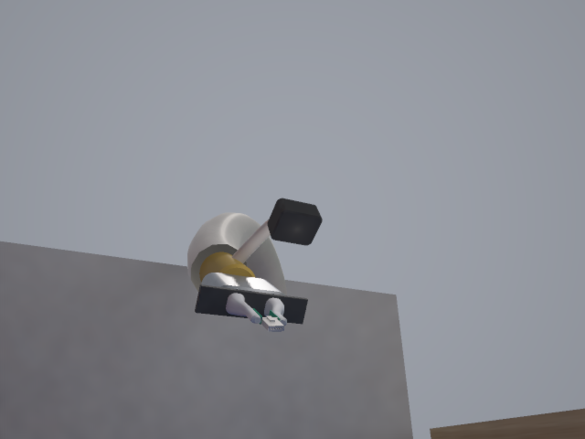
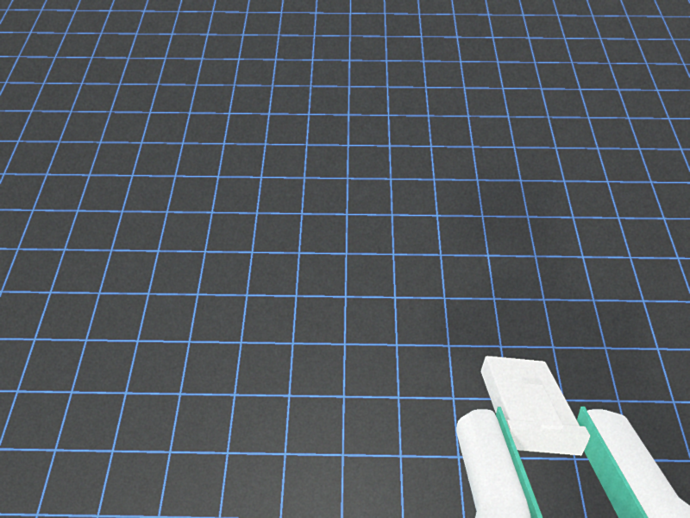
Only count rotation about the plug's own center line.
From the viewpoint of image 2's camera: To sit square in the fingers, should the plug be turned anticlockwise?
yes
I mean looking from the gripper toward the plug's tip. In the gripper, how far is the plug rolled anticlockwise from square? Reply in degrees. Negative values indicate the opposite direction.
-7
